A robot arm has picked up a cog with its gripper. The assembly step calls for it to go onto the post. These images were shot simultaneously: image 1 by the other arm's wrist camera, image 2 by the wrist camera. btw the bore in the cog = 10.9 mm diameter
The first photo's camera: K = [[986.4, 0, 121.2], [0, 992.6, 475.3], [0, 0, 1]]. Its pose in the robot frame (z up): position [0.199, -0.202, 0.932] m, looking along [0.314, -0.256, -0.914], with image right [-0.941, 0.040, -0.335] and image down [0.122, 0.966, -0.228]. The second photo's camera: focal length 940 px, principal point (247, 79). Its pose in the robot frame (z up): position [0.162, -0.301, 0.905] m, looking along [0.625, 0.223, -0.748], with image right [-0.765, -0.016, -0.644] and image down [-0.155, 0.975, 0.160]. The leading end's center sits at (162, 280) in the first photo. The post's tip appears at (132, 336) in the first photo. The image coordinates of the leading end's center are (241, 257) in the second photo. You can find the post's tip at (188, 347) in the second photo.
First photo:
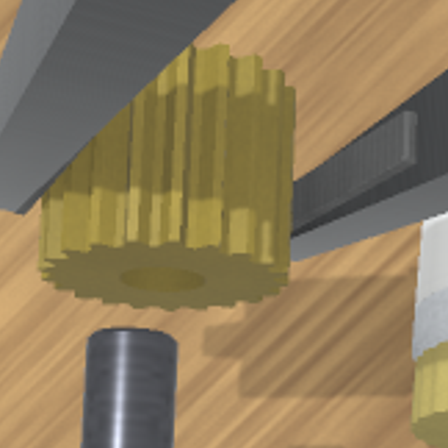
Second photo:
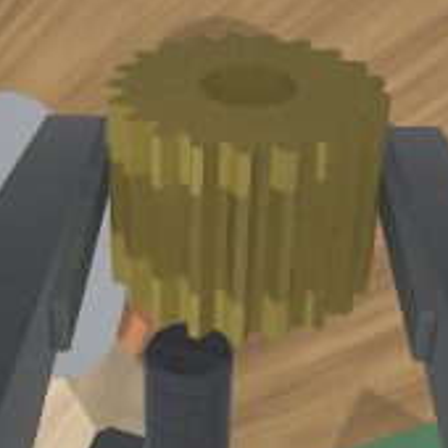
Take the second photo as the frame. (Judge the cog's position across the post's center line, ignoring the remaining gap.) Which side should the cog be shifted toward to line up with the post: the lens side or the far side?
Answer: the lens side
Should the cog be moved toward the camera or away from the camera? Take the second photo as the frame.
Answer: toward the camera
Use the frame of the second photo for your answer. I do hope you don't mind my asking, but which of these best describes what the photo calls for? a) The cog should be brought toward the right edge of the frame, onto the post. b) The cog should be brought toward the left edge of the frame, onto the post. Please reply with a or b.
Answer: b
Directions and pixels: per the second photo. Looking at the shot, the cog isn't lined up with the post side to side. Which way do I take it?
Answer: Left
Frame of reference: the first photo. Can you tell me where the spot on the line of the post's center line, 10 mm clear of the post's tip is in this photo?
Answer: (137, 250)
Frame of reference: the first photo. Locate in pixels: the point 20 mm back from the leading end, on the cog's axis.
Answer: (170, 121)
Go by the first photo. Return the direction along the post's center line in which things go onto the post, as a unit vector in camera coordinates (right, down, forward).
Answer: [-0.05, 1.00, -0.08]
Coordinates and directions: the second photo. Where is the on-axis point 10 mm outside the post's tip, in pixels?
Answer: (190, 277)
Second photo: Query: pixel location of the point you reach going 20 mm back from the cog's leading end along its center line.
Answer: (247, 105)
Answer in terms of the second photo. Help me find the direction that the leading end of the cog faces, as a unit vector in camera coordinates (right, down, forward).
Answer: [-0.04, 0.91, 0.41]
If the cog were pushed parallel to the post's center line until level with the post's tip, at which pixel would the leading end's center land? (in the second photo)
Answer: (238, 316)
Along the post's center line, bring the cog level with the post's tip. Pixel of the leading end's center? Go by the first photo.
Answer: (159, 351)
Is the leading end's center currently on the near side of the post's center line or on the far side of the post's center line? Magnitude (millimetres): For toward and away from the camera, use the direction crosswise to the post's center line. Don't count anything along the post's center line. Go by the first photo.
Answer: Far side, 7.5 mm
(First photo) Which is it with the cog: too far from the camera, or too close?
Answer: Too far from the camera, 7.5 mm.
